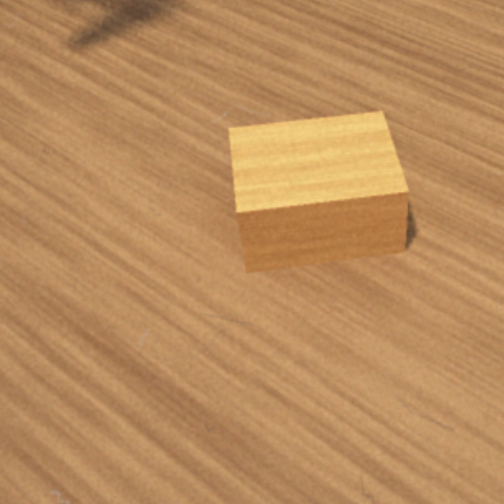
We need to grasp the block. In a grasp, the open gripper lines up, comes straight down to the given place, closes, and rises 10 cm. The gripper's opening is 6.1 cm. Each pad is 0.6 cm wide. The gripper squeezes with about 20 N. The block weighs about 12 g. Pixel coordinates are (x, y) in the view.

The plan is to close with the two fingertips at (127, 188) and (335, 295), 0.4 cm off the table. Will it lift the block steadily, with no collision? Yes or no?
No
